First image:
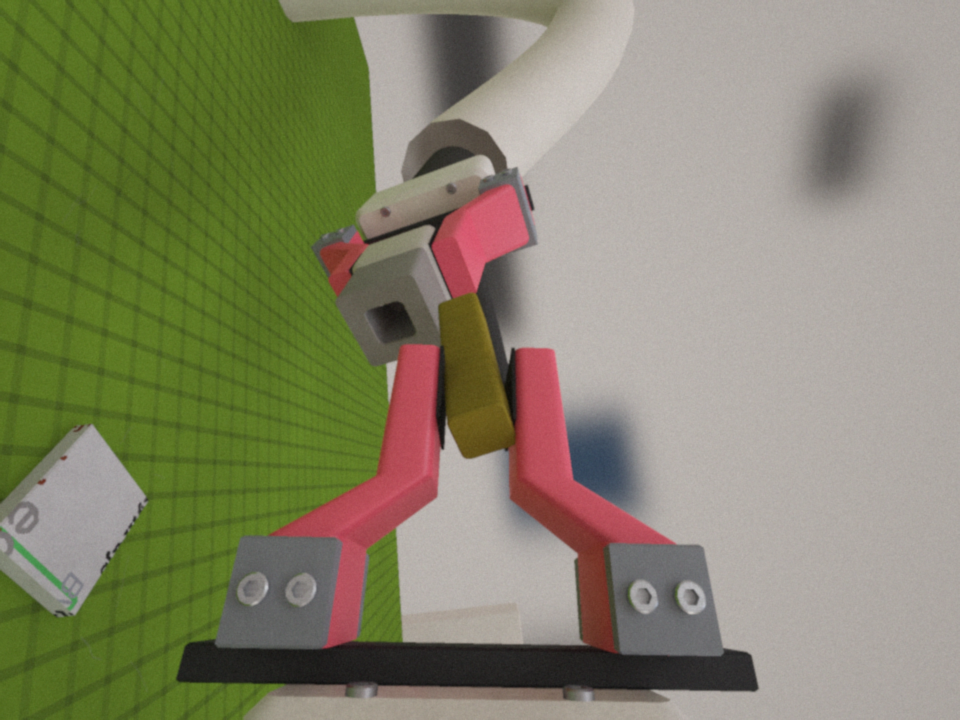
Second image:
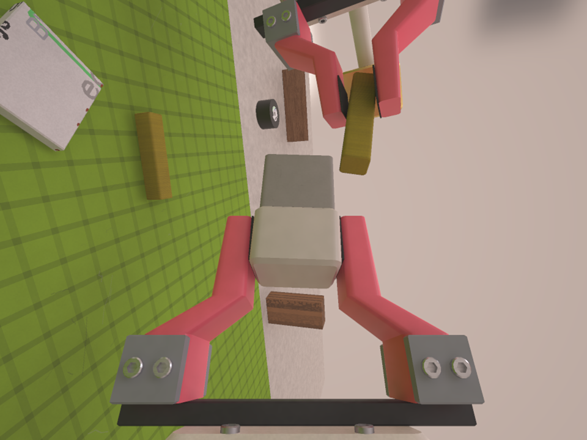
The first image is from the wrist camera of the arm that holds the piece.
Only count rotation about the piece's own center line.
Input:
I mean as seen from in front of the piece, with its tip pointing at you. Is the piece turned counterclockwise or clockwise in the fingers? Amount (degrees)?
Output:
clockwise, 20 degrees
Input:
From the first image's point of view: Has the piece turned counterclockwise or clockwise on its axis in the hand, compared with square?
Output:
counterclockwise
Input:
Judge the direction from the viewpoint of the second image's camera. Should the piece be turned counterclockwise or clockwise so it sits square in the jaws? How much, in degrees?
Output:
counterclockwise, 20 degrees
